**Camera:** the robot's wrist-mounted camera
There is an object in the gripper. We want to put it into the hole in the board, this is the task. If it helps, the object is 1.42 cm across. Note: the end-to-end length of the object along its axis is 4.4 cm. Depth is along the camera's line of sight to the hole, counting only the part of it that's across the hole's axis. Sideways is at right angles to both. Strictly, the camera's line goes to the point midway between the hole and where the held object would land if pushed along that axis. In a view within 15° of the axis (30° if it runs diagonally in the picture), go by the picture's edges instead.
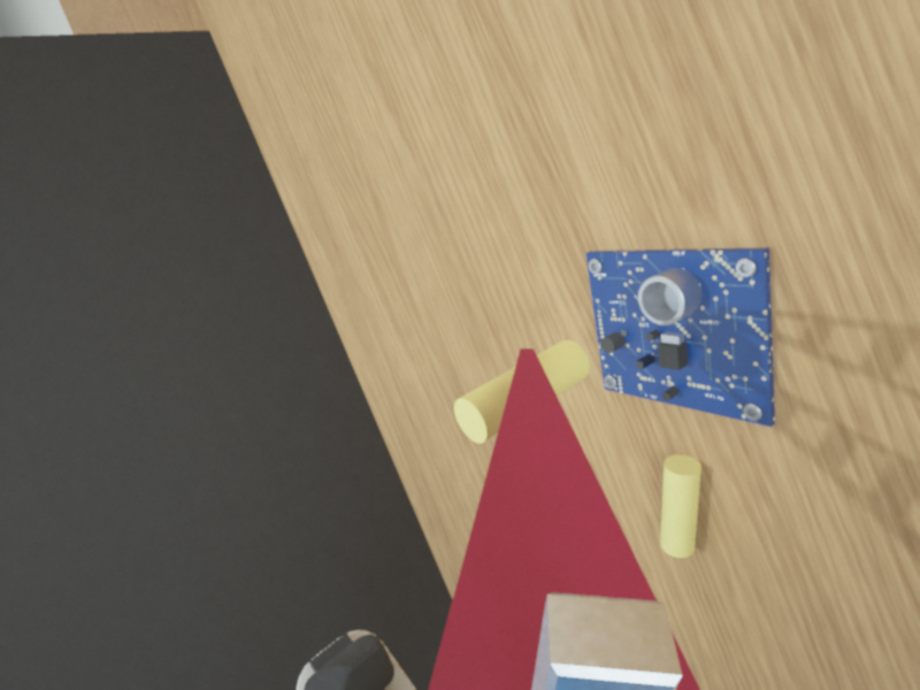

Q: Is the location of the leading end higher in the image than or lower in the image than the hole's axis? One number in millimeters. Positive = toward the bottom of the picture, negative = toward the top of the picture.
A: 3
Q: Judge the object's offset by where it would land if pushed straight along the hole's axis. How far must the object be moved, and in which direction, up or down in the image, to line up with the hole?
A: 3 mm up
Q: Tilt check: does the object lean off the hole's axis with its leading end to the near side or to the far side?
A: near side
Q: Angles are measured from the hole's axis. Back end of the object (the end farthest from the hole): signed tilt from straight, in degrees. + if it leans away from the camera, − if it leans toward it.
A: 2°
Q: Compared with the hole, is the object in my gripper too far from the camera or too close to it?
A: It's too far from the camera.
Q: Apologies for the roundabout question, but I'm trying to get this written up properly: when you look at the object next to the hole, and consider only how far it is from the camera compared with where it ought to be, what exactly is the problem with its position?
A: It's too far from the camera
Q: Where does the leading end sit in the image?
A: (572, 360)
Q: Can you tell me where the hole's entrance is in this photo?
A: (659, 301)
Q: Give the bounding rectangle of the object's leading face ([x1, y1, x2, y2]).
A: [556, 340, 589, 379]
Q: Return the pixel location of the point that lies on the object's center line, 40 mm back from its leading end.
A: (481, 414)
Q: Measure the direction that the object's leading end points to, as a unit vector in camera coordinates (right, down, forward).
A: [0.77, -0.38, 0.52]
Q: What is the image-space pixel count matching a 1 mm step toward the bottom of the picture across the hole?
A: 2.8
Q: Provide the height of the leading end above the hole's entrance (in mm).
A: 43 mm
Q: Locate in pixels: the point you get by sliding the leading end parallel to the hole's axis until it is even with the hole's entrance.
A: (648, 318)
